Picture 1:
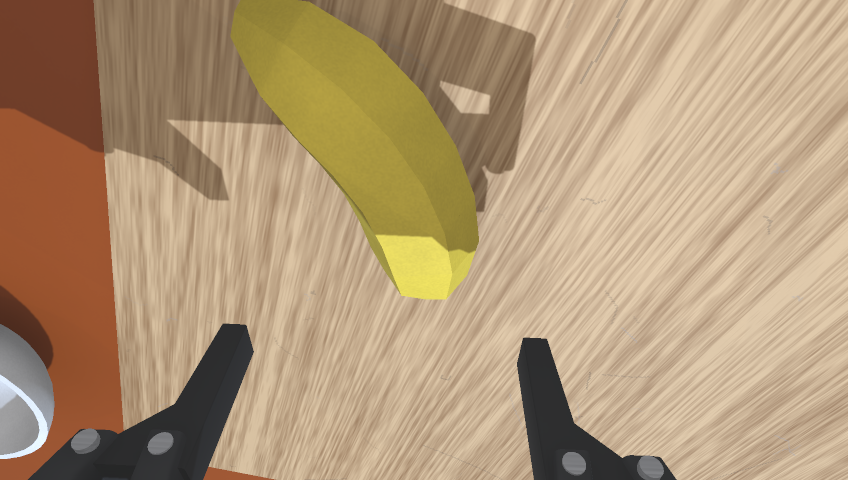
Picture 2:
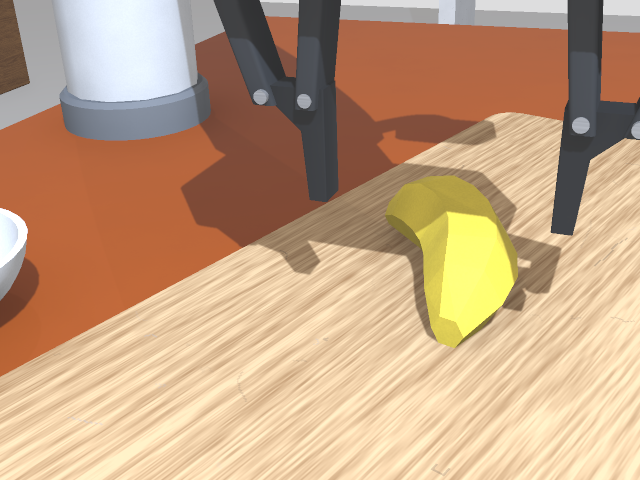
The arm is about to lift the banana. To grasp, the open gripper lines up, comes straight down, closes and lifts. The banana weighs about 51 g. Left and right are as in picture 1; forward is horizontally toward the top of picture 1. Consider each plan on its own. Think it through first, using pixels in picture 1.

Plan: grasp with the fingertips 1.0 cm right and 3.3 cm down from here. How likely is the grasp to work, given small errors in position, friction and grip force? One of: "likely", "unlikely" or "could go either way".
Open fingertips: [315, 260] and [539, 270]
Their height above the table: 0.9 cm
Way in: clear.
The fingers overlap it by 1.6 cm from their tips.
Width at the pads: 2.8 cm
Once gripped, the pads press on it about 10° from head-on.
Weight: about 51 g
Center of mass: [385, 173], 3.7 cm horizontally from the middle of where it's gripped
The pads can hold that.
Answer: likely

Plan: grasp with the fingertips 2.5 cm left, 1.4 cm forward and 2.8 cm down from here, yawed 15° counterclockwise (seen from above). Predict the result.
Open fingertips: [198, 257] and [425, 216]
Their height above the table: 1.4 cm
Way in: a finger hits the banana at [419, 230].
Answer: A finger hits the banana on the way in.

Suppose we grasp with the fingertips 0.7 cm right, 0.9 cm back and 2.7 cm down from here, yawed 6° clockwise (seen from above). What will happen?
Open fingertips: [303, 284] and [524, 311]
Their height above the table: 1.4 cm
Way in: clear.
The fingers overlap it by 0.5 cm from their tips.
They meet a corner or a slope.
That's too steep for friction to hold.
Answer: It slips out of the fingers as they lift.

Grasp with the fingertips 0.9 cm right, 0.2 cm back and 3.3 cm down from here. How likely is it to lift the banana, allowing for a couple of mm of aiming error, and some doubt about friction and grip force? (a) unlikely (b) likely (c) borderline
Open fingertips: [311, 264] and [534, 274]
Their height above the table: 0.9 cm
Way in: clear.
The fingers overlap it by 1.6 cm from their tips.
Width at the pads: 2.7 cm
Once gripped, the pads press on it about 10° from head-on.
Weight: about 51 g
Center of mass: [385, 173], 3.8 cm horizontally from the middle of where it's gripped
The pads can hold that.
Answer: b

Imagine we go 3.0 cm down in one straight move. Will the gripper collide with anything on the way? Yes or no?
Path of the gripper's tip: [384, 345] to [394, 269]
Height above the table: 4.2 cm to 1.1 cm
Nothing is in the way.
Answer: No

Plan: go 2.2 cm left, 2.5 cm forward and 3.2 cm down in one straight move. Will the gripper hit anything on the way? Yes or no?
Path of the gripper's tip: [384, 345] to [315, 198]
Height above the table: 4.2 cm to 0.9 cm
After 3.0 cm, a finger hits the banana at [466, 256].
Answer: Yes
